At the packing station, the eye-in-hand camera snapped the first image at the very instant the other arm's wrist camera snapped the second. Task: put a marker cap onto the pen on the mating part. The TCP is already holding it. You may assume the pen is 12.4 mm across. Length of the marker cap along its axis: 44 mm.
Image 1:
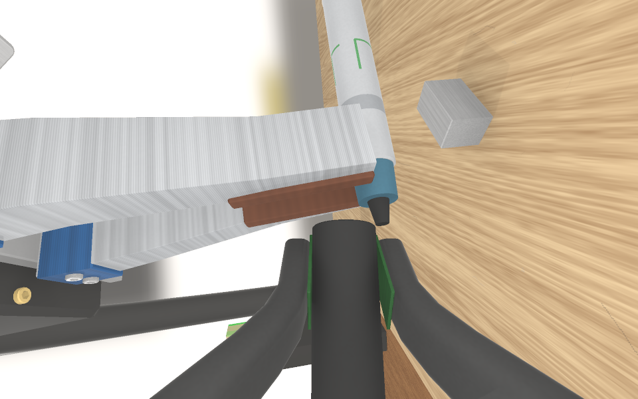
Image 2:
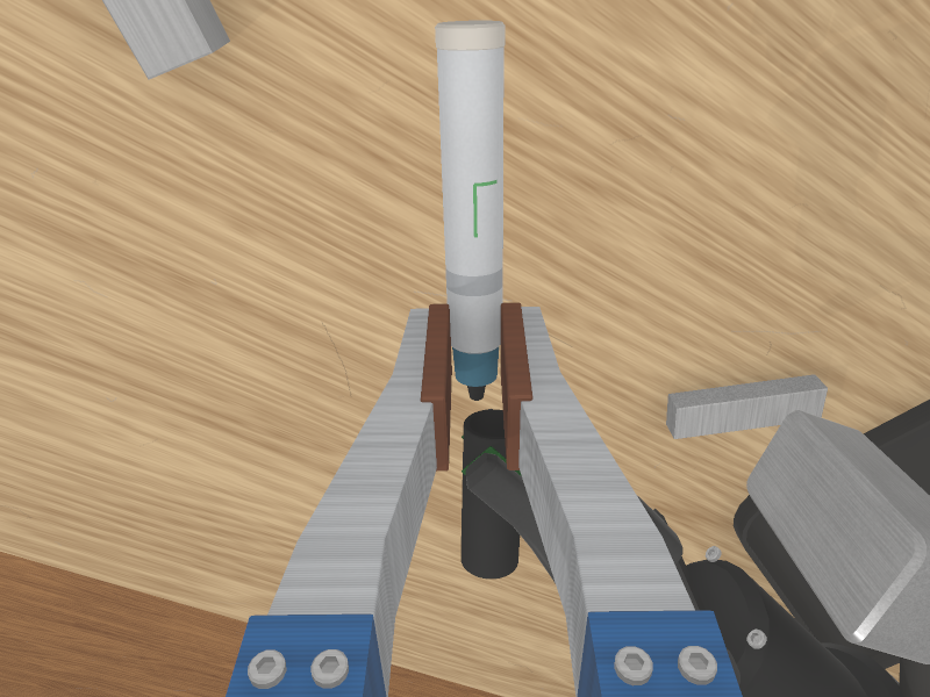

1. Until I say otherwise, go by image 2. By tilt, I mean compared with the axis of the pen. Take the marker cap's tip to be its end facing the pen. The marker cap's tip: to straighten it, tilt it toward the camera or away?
Toward, by 6.1°.
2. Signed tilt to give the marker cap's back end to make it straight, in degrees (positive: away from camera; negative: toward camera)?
+6.1°
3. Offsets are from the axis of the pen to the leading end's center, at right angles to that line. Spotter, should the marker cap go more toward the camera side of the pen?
No
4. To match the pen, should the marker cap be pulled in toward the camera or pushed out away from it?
Pushed out
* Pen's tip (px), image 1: (382, 224)
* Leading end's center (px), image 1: (343, 227)
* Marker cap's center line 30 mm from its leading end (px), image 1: (346, 354)
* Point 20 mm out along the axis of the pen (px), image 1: (396, 299)
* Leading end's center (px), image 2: (495, 423)
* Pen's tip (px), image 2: (476, 396)
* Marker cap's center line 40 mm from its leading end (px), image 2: (490, 548)
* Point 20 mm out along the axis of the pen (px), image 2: (477, 455)
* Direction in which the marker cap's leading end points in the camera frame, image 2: [0.02, -0.92, -0.39]
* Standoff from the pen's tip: 1 mm
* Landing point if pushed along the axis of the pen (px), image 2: (495, 420)
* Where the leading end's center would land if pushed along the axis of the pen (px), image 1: (343, 223)
